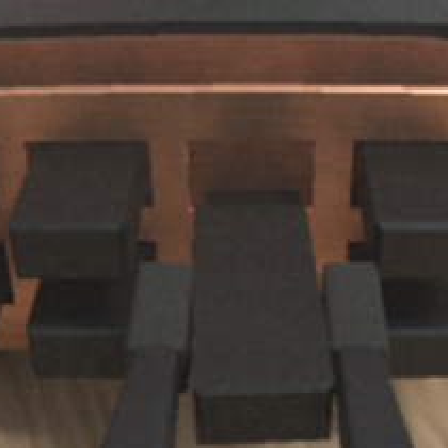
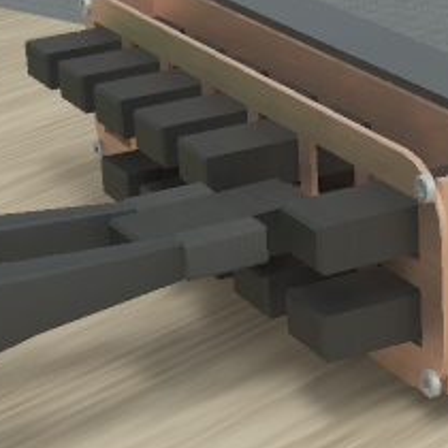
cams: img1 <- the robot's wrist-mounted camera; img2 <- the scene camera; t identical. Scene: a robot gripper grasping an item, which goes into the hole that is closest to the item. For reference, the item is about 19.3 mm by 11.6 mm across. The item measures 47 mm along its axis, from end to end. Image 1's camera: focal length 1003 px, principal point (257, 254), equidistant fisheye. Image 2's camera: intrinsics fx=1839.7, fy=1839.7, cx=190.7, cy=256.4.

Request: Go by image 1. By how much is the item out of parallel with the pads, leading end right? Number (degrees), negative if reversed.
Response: -3
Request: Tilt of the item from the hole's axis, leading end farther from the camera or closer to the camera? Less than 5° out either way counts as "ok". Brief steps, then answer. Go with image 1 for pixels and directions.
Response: Leading end at (249, 229)
30 mm back along its center line: (257, 338)
If it were straight, that would be at (248, 338)
The difference has a component of 0.1 px closer to the camera
At about 5.07 px/mm, that's 0.1 / 5.07 = 0.0 mm
Its tail end leans asin(0.0 / 30) = 0° that way
=> ok
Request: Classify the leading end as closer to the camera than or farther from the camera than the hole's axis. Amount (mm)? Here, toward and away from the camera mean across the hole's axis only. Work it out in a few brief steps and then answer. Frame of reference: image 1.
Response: Image 1: leading end at (249, 229), hole at (251, 176)
Image 2: leading end at (300, 209), hole at (332, 181)
Let g be the gap along the axis, d the offset away from image 1's camera, and s the offset to the right in image 1
s ≈ -0.2 mm
In image 1 it looks 9.4 mm out along the axis: 0.51 g + 0.86 d = 9.4
In image 2 it looks 9.4 mm out along the axis: 0.9 g + 0.17 d - 0.4 s = 9.4
Solving: g = 9.3 mm, d = 5.4 mm
=> Farther, 5.4 mm
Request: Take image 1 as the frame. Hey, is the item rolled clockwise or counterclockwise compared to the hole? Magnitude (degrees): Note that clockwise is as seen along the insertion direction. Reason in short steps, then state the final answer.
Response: Across its leading end, its midline runs from (200, 231) to (298, 228)
Matched to the hole, that would run from (200, 231) to (298, 228)
So it's rolled about 0°
=> 0°
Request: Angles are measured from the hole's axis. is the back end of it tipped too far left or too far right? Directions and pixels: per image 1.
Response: right
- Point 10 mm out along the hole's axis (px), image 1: (251, 205)
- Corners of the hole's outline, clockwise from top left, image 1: (186, 139), (316, 139), (313, 212), (189, 212)
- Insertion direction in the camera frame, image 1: [0.00, -0.57, 0.82]
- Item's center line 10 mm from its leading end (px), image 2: (264, 218)
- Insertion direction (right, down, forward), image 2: [0.91, -0.22, 0.36]
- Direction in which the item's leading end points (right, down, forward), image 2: [0.89, -0.23, 0.40]
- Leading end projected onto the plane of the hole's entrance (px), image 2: (333, 202)
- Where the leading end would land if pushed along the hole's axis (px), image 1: (249, 201)
